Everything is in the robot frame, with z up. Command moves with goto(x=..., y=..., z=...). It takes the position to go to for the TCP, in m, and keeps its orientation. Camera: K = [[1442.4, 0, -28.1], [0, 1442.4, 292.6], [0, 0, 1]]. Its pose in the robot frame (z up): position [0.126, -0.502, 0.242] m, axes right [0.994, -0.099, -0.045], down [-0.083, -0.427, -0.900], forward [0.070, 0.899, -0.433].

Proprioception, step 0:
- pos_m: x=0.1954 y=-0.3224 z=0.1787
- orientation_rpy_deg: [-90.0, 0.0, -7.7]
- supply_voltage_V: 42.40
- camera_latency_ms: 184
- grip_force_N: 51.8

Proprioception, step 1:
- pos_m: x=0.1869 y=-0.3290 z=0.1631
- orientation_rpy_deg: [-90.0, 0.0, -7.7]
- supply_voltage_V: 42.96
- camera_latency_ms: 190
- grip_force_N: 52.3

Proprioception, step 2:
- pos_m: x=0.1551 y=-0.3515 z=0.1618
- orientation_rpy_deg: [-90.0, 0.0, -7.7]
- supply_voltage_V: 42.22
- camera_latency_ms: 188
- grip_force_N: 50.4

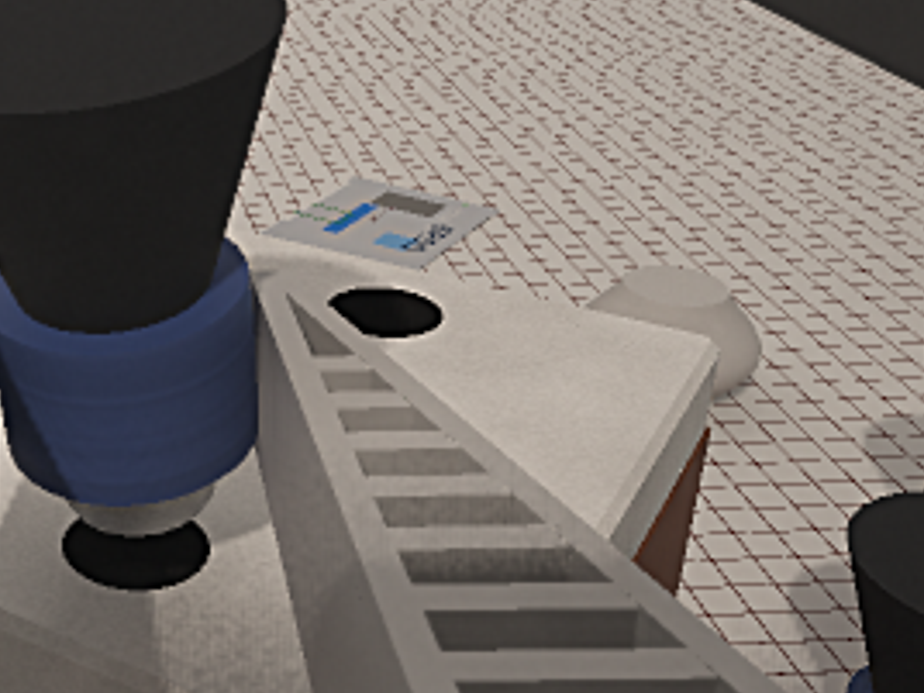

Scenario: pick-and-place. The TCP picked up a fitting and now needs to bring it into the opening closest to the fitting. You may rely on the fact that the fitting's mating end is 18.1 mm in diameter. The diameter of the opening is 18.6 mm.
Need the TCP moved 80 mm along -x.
goto(x=0.0751, y=-0.3515, z=0.1618)
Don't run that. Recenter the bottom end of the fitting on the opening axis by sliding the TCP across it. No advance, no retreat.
goto(x=0.1554, y=-0.3470, z=0.1618)
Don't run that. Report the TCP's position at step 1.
x=0.1869 y=-0.3290 z=0.1631
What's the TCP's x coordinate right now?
0.1551 m
